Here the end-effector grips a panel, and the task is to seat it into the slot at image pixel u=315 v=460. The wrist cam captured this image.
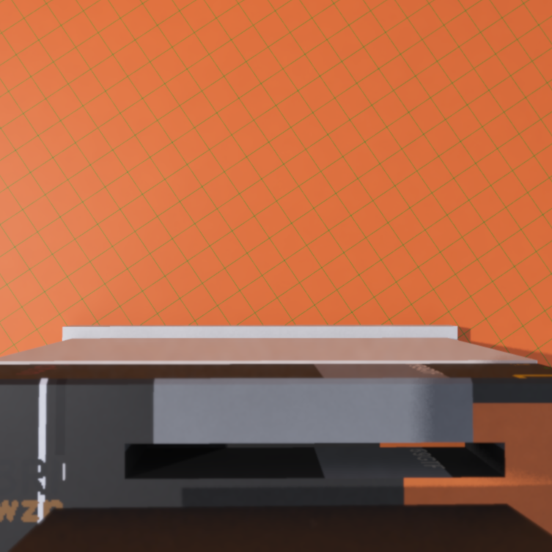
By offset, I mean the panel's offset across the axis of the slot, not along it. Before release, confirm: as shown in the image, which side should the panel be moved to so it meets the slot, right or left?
Right
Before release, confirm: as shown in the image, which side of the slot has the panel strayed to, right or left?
Left
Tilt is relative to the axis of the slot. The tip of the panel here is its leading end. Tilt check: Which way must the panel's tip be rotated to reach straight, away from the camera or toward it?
The tip must be rotated 3.0° toward the camera.
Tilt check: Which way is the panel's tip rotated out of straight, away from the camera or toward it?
The tip is rotated 3.0° away from the camera.
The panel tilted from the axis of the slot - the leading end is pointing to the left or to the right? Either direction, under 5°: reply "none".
none
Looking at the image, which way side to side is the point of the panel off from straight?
Left
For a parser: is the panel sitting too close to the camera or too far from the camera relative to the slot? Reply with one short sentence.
It is too far from the camera.
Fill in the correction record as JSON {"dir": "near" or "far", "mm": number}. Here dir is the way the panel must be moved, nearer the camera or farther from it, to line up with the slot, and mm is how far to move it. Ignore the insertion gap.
{"dir": "near", "mm": 2}
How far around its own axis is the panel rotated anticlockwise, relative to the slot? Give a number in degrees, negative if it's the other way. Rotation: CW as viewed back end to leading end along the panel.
0.0
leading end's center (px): (282, 521)
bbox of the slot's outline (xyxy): [124, 442, 505, 479]
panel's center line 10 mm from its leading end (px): (286, 545)
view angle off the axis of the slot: 15.6°
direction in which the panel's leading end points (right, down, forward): [-0.03, 0.09, 1.00]
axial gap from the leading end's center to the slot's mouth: 20 mm
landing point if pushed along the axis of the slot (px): (278, 480)
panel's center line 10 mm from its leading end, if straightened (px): (285, 550)
